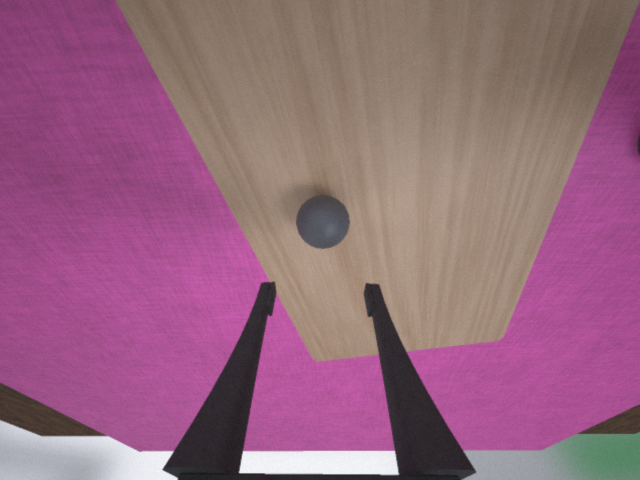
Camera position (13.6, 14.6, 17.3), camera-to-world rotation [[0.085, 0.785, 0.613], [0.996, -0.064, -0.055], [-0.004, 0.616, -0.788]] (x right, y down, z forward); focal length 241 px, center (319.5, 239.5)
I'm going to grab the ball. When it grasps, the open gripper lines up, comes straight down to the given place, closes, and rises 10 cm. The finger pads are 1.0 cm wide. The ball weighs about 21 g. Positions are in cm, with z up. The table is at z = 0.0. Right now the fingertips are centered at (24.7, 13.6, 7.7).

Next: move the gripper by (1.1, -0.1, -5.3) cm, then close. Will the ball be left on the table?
Yes.

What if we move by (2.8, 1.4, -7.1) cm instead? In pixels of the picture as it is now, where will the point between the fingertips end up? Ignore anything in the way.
(338, 246)

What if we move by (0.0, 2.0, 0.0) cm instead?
(352, 285)

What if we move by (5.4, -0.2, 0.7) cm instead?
(324, 344)

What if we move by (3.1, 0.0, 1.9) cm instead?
(324, 344)
